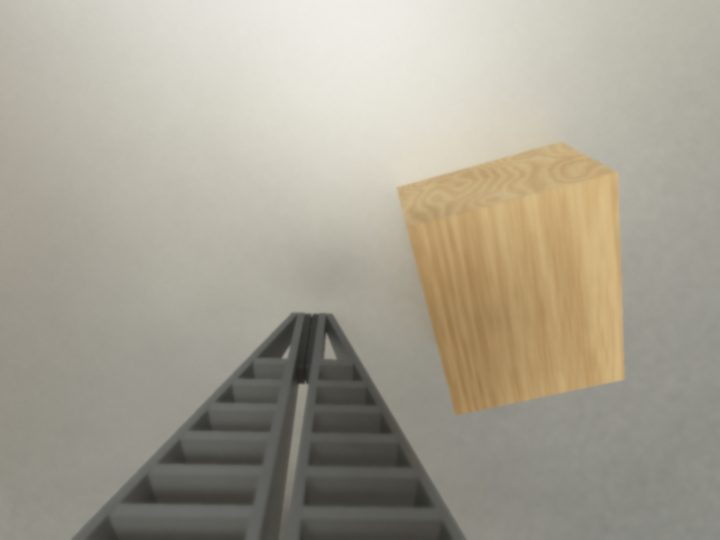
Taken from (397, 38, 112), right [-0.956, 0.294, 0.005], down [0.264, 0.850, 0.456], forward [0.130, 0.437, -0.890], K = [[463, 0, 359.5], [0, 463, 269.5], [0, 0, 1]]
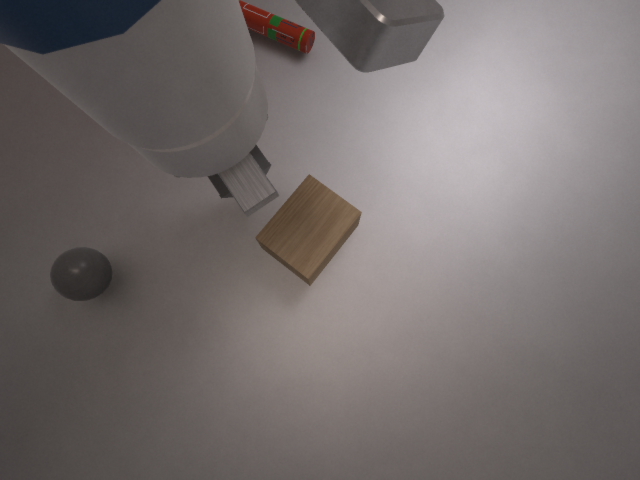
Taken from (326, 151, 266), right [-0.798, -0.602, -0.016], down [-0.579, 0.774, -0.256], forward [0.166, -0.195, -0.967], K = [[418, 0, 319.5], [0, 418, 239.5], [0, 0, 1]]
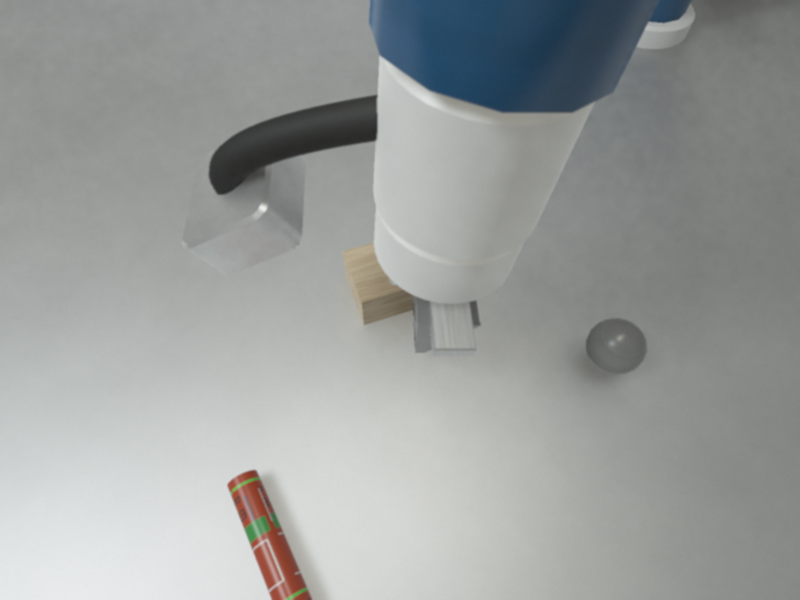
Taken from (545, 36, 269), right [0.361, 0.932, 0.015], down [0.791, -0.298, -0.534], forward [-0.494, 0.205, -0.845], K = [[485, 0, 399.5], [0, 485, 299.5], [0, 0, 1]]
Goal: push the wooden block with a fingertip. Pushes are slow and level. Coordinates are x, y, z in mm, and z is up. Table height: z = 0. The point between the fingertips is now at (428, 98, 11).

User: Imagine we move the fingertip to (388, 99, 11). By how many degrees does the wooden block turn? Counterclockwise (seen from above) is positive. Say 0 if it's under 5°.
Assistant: 0

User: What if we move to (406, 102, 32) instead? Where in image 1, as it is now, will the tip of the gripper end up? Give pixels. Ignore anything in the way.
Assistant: (405, 364)

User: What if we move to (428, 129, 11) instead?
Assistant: (347, 405)
